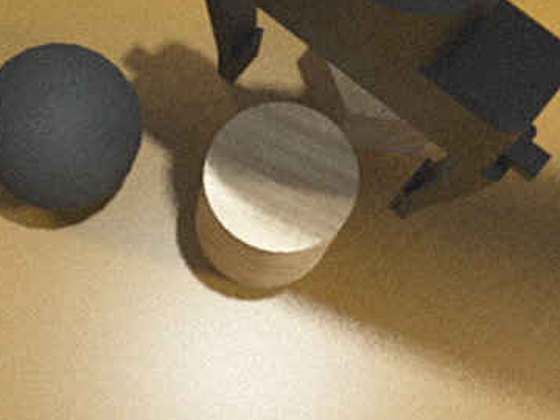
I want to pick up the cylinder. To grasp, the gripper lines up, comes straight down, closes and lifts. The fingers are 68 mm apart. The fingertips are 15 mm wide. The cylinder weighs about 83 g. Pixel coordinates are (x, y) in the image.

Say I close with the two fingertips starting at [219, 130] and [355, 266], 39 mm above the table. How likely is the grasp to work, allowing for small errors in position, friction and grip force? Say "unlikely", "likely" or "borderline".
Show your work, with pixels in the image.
Way in: clear.
The fingers overlap it by 28 mm from their tips.
Width at the pads: 50 mm
Once gripped, the pads press on it head-on.
Weight: about 83 g
Center of mass: [271, 200], 3 mm horizontally from the middle of where it's gripped
The pads can hold that.
Answer: likely
